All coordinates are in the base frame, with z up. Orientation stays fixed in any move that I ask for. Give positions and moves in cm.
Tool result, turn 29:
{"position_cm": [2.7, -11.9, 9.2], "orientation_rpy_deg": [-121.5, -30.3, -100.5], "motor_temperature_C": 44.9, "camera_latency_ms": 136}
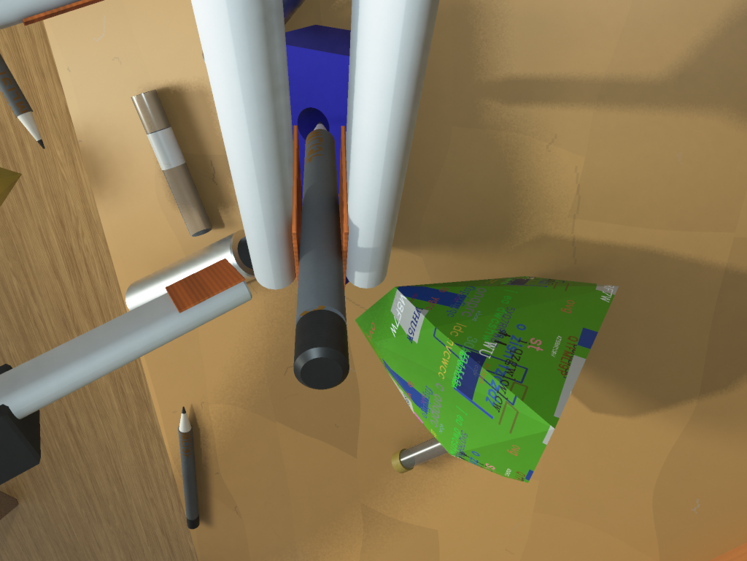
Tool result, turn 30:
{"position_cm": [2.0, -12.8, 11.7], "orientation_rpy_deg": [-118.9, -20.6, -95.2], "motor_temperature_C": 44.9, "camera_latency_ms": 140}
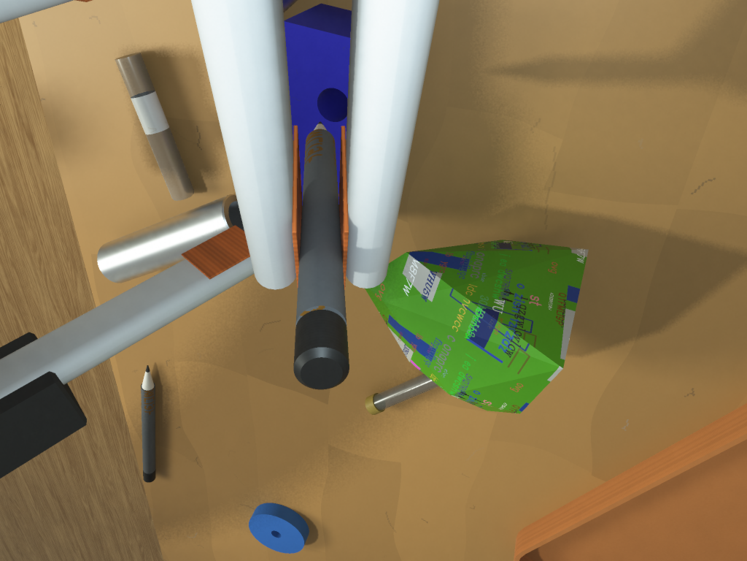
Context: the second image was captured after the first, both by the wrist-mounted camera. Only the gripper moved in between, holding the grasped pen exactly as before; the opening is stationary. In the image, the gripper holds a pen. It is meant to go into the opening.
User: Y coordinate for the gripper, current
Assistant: -12.8
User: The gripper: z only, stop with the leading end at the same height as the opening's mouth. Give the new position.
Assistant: [2.0, -12.8, 9.5]
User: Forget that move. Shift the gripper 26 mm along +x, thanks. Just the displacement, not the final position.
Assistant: [2.6, 0.0, 0.0]
